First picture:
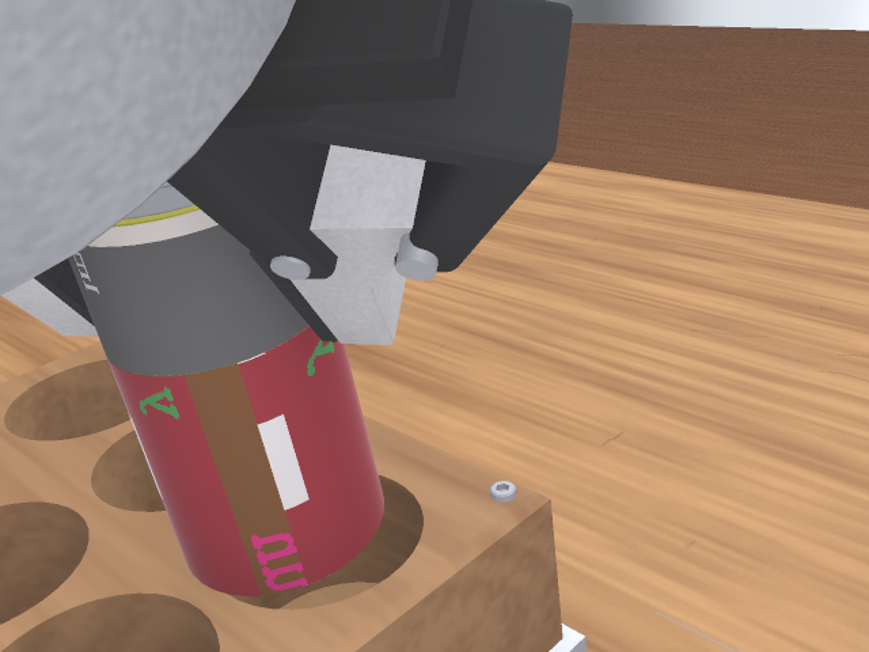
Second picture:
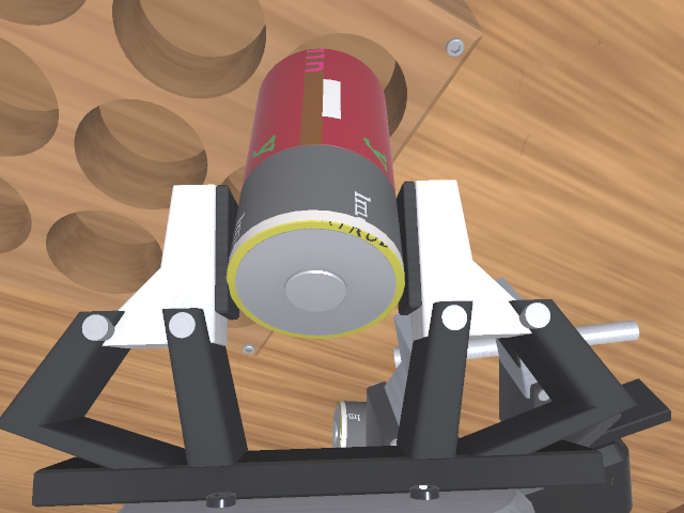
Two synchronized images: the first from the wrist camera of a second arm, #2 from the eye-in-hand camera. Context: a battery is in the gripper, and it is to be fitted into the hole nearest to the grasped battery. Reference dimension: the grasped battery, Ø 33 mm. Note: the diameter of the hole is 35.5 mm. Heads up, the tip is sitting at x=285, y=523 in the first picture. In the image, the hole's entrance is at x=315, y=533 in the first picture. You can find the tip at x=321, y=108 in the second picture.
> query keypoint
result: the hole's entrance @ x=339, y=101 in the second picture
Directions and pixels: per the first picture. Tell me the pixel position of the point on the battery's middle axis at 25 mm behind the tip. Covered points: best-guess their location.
x=245, y=396

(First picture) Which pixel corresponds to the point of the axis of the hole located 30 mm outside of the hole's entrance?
x=281, y=372

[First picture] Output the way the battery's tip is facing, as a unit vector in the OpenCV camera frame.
[0.18, 0.87, 0.46]

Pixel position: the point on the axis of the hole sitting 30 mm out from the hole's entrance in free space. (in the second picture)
x=345, y=165

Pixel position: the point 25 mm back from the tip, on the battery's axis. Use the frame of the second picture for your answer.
x=319, y=168

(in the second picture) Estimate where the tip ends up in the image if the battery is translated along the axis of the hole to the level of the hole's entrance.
x=321, y=104

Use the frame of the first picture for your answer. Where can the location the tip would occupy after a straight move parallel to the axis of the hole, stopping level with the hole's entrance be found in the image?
x=288, y=534

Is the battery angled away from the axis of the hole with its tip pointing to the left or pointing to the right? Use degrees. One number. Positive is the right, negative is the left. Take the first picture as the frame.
+4

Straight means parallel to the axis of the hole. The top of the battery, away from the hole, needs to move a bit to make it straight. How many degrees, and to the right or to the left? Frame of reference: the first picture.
4° to the right

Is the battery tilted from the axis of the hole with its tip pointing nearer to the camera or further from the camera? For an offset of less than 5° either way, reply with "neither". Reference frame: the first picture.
neither

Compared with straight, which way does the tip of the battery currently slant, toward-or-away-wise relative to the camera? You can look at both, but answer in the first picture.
Away from the camera

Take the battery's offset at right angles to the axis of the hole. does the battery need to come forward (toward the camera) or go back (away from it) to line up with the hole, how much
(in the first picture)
forward, 1.6 mm

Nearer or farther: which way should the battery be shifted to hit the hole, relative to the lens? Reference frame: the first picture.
Nearer

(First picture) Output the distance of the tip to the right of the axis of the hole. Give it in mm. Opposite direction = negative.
-4.4

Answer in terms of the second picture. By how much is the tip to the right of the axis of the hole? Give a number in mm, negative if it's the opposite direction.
-4.7

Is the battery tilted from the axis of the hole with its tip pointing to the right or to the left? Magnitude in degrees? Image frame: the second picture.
2° right

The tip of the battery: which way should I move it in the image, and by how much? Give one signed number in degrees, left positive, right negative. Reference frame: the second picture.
2°
